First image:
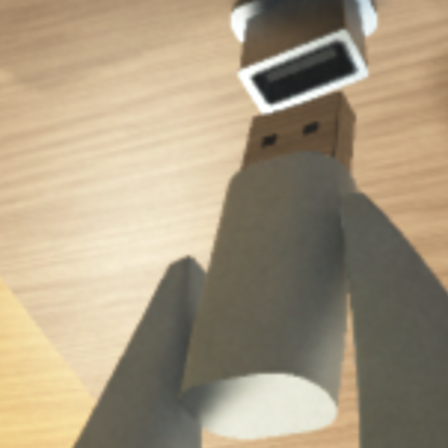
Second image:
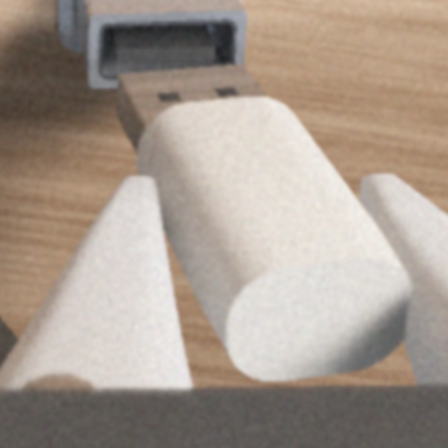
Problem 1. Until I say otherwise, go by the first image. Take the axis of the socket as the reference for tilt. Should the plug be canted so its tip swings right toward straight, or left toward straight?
Left
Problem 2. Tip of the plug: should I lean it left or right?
Left.
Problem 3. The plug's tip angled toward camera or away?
toward
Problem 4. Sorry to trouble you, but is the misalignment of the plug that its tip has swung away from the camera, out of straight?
No
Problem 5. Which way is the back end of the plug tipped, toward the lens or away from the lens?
Away from the lens
